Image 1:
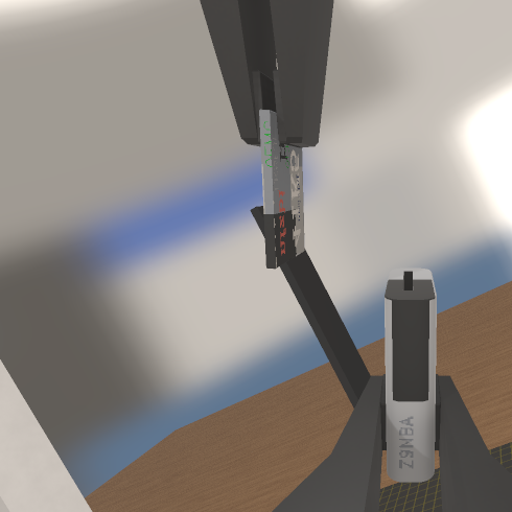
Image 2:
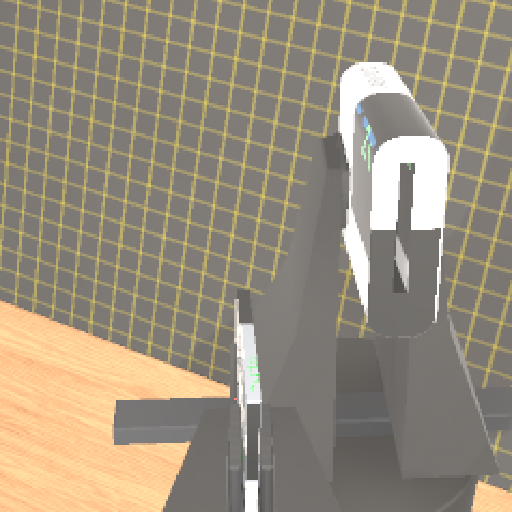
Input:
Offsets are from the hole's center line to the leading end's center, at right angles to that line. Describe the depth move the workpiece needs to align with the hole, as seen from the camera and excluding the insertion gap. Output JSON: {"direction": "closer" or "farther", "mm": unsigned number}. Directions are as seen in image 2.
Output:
{"direction": "closer", "mm": 11.8}
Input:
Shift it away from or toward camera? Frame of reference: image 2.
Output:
Toward
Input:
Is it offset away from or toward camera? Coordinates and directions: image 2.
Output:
Away
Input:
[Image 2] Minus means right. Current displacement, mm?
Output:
31.6 mm
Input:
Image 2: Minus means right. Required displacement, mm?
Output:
-31.6 mm
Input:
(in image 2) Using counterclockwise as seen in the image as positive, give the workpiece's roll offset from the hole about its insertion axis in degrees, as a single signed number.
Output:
-2
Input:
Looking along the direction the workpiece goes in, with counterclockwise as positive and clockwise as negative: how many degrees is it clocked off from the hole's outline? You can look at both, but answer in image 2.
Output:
-2°
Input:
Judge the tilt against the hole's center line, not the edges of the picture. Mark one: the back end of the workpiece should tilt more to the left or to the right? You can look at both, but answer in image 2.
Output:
left
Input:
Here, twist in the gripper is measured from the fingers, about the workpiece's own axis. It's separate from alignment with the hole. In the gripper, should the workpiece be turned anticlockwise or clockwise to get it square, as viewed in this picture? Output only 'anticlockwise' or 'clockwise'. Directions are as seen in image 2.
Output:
anticlockwise
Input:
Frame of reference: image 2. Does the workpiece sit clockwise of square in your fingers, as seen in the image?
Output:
Yes
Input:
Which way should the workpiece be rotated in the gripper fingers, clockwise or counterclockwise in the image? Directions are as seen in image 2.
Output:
Counterclockwise
